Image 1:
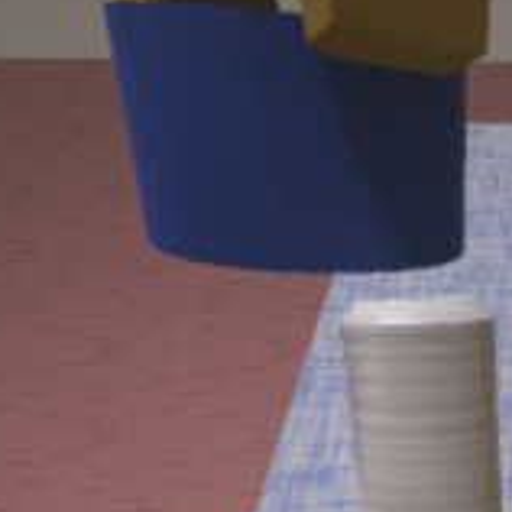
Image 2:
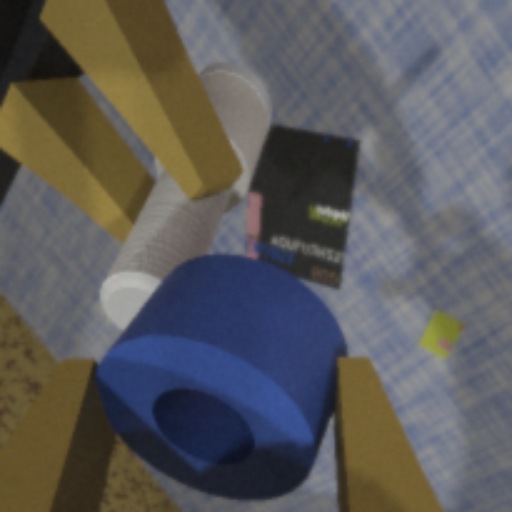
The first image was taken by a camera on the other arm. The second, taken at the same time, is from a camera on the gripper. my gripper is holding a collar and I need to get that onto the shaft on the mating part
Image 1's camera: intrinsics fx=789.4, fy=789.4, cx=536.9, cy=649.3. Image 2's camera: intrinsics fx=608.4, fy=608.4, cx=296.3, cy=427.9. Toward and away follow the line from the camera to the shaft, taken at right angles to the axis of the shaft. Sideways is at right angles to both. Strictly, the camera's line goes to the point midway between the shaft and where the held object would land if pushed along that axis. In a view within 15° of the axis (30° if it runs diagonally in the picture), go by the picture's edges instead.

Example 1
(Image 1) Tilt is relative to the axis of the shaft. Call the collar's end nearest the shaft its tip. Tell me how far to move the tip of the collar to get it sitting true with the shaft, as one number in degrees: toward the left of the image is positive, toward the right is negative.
-3°
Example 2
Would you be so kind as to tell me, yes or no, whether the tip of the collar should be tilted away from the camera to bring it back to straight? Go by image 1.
No
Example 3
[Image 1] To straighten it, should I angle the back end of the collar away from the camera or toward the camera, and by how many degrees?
Away from the camera, 10 degrees
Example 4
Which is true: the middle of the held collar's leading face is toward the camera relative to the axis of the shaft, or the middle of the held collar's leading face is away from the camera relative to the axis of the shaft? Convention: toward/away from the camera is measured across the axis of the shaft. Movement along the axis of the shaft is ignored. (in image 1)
Away
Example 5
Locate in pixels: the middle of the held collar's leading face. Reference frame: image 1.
(313, 244)
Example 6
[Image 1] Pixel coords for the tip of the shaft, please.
(416, 299)
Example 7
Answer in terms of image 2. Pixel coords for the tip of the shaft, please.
(139, 314)
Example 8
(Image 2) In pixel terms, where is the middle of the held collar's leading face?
(249, 343)
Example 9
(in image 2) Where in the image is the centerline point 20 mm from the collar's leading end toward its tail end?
(207, 420)
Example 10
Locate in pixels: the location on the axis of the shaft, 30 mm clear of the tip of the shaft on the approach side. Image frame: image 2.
(86, 433)
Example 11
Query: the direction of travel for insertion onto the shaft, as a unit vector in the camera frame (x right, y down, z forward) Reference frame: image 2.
[0.12, -0.77, 0.63]
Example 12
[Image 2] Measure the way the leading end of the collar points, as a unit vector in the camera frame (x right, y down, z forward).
[0.29, -0.72, 0.63]
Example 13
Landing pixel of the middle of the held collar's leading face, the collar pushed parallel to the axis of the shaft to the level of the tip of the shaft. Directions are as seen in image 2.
(254, 322)
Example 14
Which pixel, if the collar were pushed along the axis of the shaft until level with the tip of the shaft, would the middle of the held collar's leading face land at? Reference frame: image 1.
(320, 296)
